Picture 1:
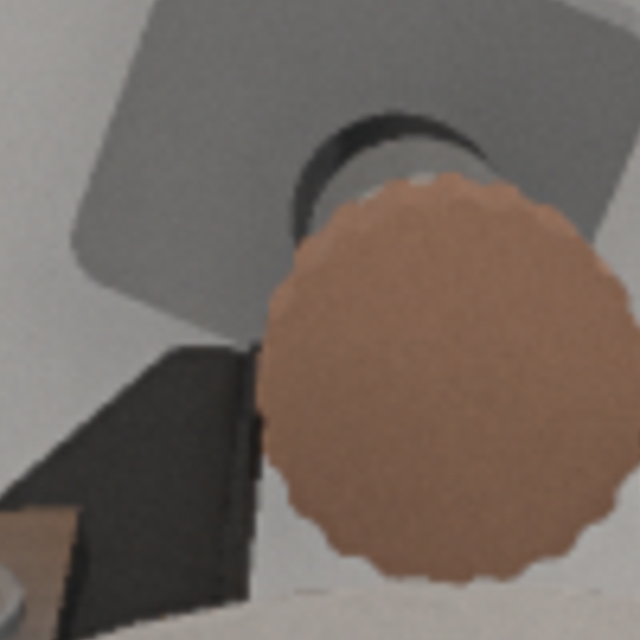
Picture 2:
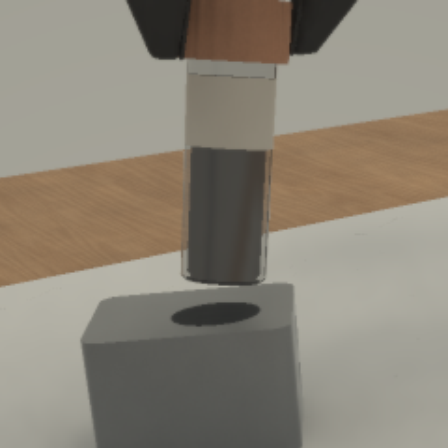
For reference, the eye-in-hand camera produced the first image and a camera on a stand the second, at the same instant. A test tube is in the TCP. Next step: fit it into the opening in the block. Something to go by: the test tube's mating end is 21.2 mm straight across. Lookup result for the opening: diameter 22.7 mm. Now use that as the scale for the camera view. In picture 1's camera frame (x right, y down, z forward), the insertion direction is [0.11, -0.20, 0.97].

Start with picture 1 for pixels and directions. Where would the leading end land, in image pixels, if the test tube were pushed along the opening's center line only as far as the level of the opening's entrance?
(424, 227)
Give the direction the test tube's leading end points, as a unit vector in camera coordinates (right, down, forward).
[-0.06, -0.17, 0.98]
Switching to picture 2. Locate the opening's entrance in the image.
(215, 313)
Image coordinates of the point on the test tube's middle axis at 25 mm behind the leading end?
(227, 173)
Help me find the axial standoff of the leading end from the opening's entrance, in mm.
8.1
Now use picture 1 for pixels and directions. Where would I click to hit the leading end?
(414, 243)
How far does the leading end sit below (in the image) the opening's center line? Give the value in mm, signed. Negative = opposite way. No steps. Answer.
+0.6
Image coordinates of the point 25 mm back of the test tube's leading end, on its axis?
(427, 290)
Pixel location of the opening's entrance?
(398, 221)
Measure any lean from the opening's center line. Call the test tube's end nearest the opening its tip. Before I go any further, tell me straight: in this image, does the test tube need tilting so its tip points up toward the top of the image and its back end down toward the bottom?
Yes
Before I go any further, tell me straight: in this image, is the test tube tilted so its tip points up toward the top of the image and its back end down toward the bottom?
No
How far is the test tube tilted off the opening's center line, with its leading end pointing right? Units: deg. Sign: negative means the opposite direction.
-10
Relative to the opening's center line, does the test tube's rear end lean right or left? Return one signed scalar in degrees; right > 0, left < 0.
+10
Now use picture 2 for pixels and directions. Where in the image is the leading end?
(223, 279)
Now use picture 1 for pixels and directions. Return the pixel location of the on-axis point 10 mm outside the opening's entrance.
(385, 240)
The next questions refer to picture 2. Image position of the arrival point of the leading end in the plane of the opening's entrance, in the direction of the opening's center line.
(226, 312)
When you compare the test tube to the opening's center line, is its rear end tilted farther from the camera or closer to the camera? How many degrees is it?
5 degrees farther
